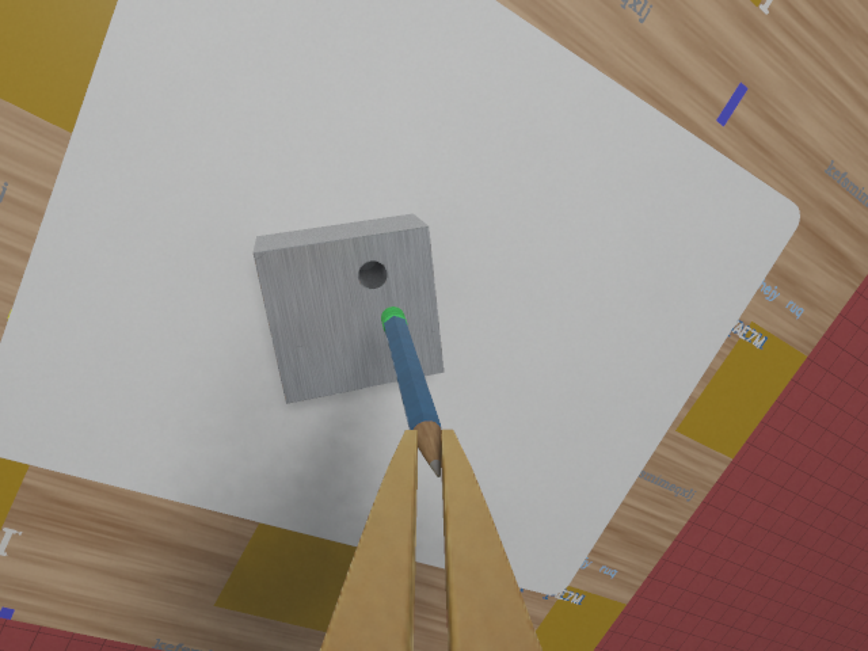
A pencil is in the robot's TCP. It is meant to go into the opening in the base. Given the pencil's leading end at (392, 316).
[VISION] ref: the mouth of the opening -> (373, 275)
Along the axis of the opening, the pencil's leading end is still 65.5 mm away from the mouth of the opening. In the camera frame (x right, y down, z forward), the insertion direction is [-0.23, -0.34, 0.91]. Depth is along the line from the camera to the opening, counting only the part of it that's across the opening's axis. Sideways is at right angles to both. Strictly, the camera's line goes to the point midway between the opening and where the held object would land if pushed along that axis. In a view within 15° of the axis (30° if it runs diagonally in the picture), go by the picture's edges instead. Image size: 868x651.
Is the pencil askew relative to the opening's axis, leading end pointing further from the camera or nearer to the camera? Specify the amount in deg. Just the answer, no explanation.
Nearer, 1°

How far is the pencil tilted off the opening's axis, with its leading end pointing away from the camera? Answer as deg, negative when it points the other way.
-1

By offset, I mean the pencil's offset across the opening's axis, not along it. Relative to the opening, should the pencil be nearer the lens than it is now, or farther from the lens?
Farther

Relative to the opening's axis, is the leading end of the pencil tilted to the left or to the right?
Right

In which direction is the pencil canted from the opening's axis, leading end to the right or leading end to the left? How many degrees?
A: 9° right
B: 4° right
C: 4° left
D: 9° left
B
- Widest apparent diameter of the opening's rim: 29 px
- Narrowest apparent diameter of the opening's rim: 28 px
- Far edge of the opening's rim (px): (379, 287)
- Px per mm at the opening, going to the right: 2.1
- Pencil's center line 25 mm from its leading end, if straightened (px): (404, 340)
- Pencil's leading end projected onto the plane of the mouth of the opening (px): (370, 273)
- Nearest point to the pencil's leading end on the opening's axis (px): (396, 319)
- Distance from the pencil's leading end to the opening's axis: 2 mm
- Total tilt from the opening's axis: 4°
